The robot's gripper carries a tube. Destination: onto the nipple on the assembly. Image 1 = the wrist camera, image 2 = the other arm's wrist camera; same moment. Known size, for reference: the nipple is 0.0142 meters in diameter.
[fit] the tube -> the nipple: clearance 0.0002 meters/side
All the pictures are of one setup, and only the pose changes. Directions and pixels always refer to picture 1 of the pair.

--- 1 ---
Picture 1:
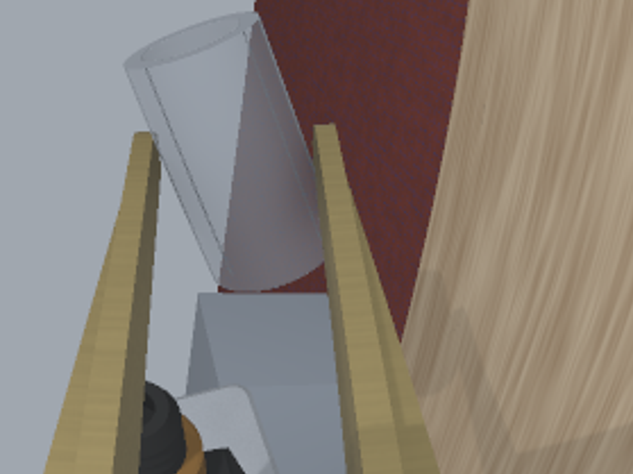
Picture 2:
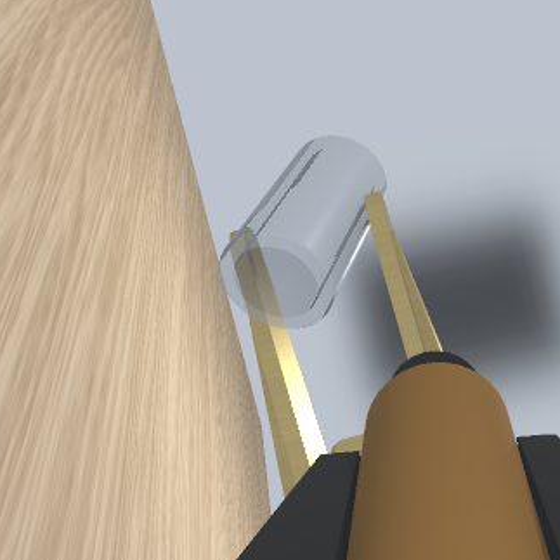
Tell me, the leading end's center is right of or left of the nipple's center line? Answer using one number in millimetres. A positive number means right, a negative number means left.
23.3
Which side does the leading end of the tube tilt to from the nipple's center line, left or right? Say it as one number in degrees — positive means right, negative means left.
16
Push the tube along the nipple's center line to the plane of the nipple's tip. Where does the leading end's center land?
[274, 308]
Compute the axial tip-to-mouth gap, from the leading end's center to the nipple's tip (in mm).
13.8 mm

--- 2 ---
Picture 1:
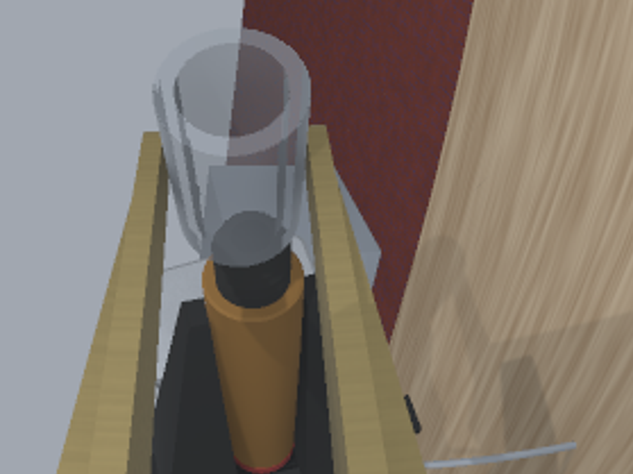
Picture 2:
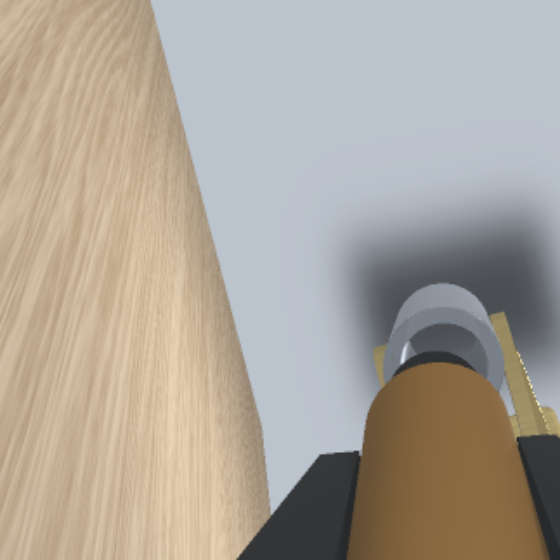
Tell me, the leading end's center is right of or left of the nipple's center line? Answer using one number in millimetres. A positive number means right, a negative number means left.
-1.7
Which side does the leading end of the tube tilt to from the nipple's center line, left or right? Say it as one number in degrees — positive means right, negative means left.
0
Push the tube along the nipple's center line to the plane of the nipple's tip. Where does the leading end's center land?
[241, 239]
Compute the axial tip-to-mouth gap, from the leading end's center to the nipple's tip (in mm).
8.2 mm
